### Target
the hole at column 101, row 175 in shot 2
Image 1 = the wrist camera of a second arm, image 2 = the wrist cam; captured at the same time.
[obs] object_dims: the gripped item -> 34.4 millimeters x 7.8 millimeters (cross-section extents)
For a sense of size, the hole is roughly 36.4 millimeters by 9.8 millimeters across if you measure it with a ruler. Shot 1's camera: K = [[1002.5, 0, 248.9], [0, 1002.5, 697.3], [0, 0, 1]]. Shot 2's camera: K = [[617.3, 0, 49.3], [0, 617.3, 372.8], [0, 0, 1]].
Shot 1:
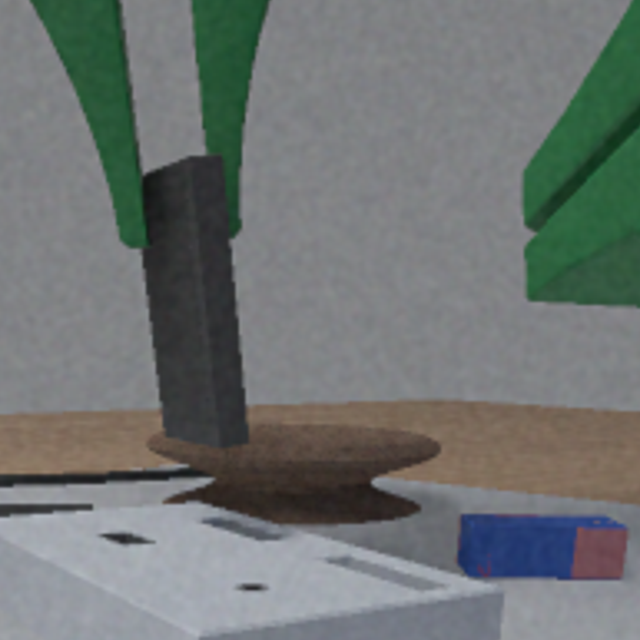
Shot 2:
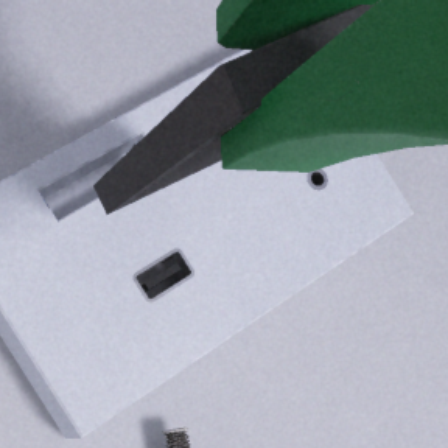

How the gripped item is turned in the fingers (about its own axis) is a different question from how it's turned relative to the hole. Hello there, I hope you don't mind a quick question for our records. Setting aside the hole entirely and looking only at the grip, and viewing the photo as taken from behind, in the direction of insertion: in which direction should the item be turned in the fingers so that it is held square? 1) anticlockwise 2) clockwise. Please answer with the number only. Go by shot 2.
2
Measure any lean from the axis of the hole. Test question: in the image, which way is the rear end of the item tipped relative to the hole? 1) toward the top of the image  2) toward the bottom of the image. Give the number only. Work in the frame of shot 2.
2
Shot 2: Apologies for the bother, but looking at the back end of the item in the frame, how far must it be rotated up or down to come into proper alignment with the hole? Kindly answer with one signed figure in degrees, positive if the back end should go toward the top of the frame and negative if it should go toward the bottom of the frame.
+6.3°
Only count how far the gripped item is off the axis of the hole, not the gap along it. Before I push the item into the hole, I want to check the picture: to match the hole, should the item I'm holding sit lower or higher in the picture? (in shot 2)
higher
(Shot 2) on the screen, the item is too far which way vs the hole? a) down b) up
a
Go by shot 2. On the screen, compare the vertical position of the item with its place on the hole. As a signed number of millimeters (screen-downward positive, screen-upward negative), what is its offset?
+9.0 mm
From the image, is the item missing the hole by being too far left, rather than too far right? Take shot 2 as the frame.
No
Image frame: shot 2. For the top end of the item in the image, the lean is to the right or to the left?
right
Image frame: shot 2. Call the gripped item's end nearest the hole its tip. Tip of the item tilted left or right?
Left
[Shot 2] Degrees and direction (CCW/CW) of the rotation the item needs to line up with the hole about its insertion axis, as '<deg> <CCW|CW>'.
4.7 CCW
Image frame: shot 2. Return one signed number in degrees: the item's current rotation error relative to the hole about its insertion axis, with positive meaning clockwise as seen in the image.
4.7
